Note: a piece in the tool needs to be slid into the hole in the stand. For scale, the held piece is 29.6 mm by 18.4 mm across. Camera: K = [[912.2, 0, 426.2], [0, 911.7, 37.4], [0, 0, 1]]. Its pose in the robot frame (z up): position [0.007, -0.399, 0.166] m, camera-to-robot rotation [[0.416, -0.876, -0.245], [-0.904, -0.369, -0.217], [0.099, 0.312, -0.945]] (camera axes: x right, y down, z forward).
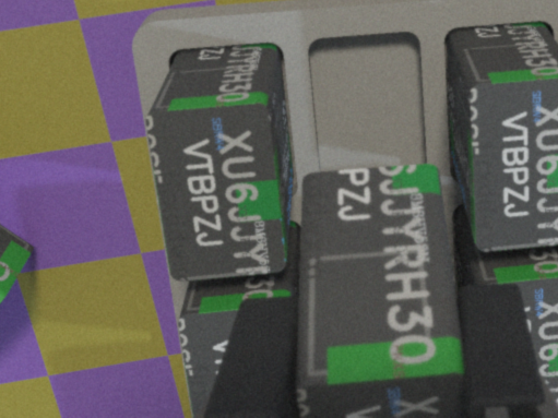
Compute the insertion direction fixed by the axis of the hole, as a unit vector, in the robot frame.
[0.00, 0.00, -1.00]
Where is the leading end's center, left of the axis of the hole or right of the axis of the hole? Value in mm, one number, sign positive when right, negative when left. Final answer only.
-0.9
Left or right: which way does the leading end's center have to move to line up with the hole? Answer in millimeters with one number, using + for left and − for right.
-0.9
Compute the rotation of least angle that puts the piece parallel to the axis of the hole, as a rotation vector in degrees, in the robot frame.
[-8, 18, 0]
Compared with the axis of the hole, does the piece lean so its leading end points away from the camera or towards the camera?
Towards
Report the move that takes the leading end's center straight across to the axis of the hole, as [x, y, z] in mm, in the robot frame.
[2.1, 0.2, 0.0]
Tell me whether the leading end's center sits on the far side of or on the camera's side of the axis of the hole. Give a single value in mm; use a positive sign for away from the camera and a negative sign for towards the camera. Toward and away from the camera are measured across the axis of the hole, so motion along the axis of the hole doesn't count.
1.9
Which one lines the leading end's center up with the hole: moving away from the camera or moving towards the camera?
Towards
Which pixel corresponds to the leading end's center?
(376, 239)
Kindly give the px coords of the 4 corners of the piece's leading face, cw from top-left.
(300, 172), (439, 162), (441, 296), (320, 306)
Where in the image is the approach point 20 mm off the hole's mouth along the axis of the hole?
(374, 163)
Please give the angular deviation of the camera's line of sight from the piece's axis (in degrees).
51
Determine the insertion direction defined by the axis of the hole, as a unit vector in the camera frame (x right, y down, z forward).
[-0.10, -0.31, 0.94]
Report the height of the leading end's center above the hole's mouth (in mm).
40.5
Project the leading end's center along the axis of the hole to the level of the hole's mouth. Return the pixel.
(365, 125)
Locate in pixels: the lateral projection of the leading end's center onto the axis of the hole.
(380, 227)
